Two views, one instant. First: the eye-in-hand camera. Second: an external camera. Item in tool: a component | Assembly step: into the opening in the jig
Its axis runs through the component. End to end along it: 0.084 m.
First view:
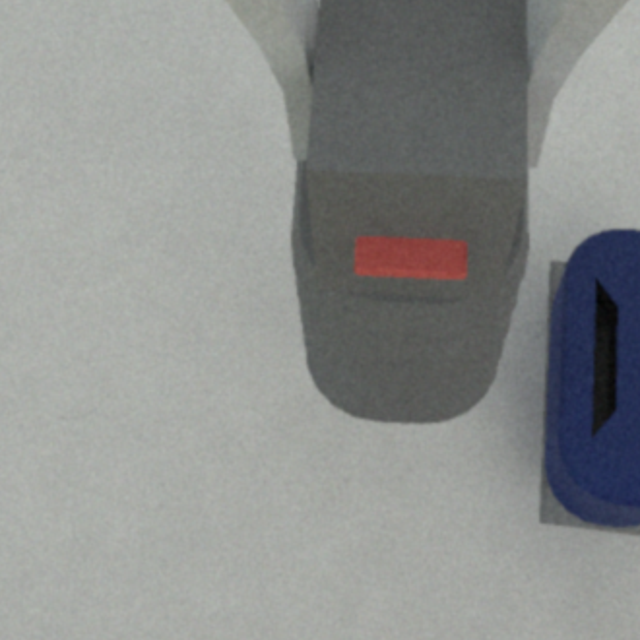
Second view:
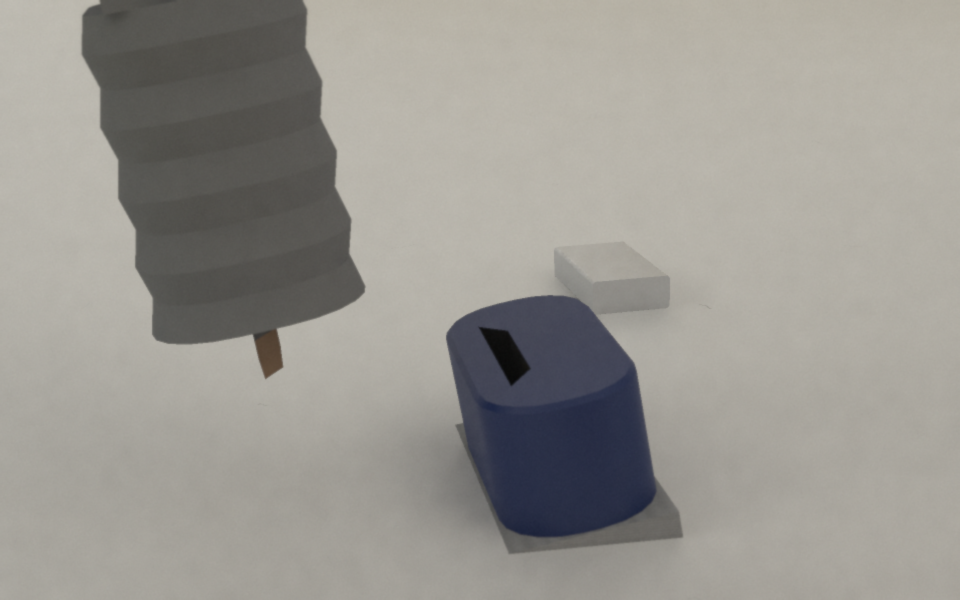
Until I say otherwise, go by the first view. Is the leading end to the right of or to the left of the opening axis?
Left
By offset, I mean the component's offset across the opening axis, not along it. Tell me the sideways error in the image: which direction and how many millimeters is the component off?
Left, 33.9 mm
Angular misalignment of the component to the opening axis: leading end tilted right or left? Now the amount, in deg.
0 deg
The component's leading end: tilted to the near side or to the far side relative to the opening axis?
Near side
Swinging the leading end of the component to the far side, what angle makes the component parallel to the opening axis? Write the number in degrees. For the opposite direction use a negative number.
+2
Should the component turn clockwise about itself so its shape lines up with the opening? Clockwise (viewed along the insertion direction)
Yes
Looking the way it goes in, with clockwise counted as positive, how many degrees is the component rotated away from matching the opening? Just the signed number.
-3
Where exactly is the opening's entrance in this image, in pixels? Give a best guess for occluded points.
(605,356)
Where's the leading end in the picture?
(403,308)
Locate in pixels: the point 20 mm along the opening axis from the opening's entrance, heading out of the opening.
(626,316)
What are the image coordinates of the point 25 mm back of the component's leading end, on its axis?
(407,245)
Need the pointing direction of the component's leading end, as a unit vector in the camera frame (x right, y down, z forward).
[0.03, 0.42, 0.91]
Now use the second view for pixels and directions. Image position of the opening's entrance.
(506,351)
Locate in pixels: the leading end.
(269,355)
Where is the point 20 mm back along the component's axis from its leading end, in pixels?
(239,224)
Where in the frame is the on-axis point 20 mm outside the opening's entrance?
(481,223)
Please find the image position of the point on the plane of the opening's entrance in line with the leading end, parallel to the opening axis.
(280,398)
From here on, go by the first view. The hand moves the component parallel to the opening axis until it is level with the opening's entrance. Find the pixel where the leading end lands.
(402,322)
